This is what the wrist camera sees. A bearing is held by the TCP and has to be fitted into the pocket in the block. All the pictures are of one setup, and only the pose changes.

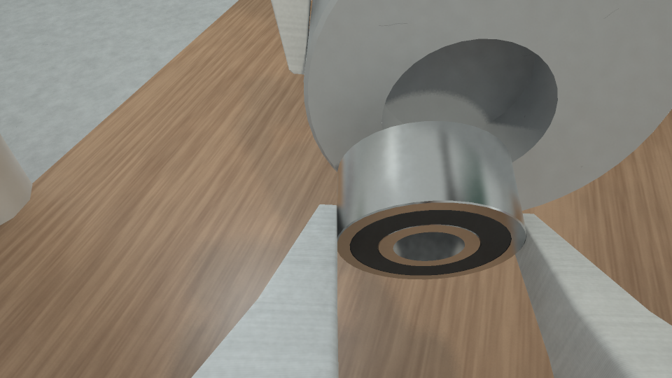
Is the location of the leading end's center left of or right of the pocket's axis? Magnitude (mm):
left, 15.2 mm
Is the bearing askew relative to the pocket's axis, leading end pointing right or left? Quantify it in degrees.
right, 4.7°
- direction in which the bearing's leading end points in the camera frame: [0.02, -0.85, 0.52]

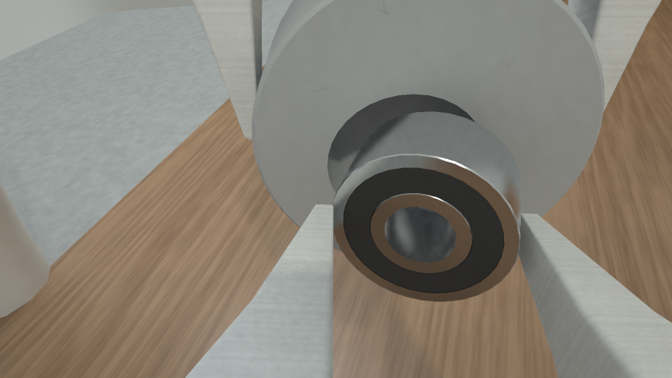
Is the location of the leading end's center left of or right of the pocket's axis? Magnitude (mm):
right, 6.3 mm
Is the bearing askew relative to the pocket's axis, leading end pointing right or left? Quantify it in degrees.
right, 17.0°
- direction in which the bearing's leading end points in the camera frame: [0.31, -0.56, 0.77]

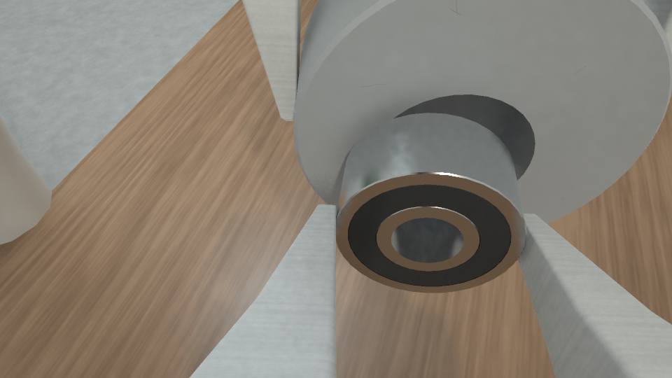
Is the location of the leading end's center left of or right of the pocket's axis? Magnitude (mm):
left, 7.4 mm
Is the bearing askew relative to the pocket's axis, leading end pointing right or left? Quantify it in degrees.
right, 5.6°
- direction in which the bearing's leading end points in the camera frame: [0.13, -0.70, 0.70]

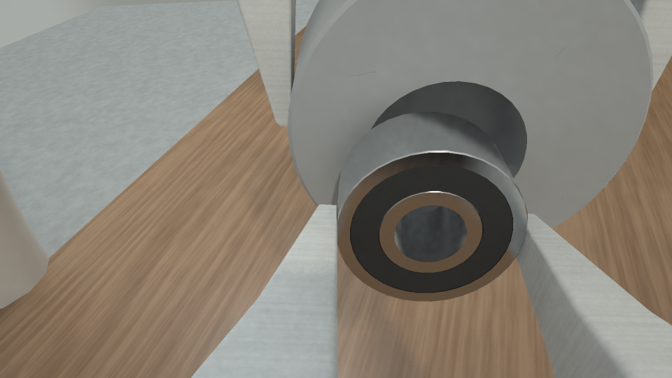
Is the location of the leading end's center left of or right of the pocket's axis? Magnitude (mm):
left, 8.6 mm
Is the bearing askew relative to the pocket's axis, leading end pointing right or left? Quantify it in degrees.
right, 0.5°
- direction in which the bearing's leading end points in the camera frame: [0.04, -0.54, 0.84]

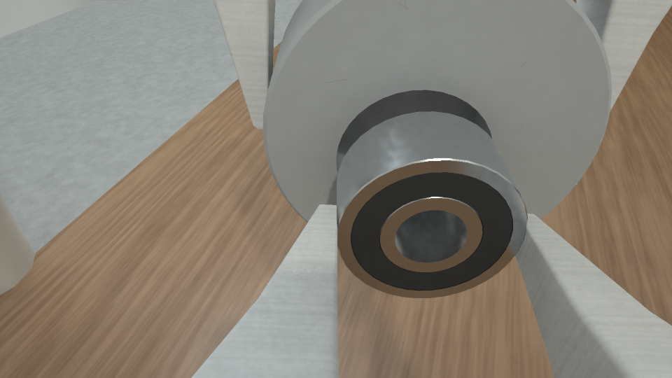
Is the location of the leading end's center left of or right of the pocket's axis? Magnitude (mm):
0.0 mm
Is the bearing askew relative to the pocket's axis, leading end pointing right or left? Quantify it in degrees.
0.0°
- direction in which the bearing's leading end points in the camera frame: [0.00, -0.61, 0.80]

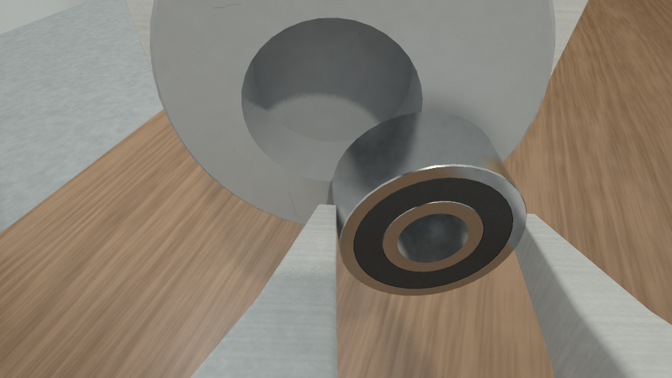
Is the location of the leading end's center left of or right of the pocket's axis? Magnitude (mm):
right, 20.0 mm
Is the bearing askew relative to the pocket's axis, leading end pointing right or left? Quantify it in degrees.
left, 4.7°
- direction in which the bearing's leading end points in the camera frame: [-0.09, -0.65, 0.75]

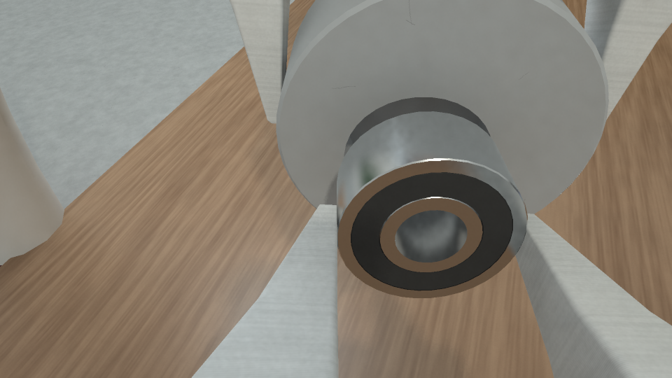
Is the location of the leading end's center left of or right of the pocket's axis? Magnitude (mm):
left, 0.2 mm
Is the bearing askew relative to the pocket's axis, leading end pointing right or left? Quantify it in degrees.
left, 3.7°
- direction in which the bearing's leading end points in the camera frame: [0.00, -0.61, 0.80]

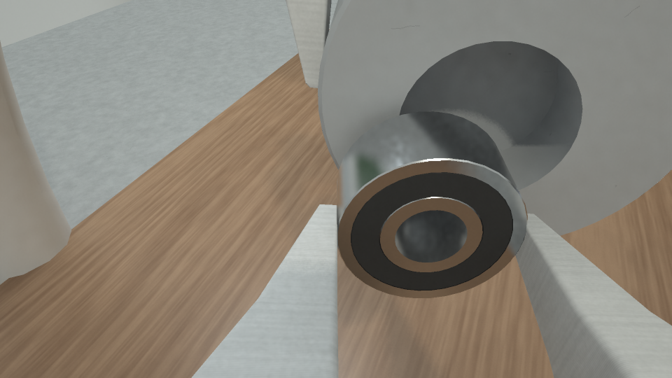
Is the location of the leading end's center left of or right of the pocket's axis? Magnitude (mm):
left, 20.6 mm
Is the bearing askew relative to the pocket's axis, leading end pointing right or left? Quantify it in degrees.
left, 4.4°
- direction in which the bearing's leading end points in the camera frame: [0.00, -0.61, 0.80]
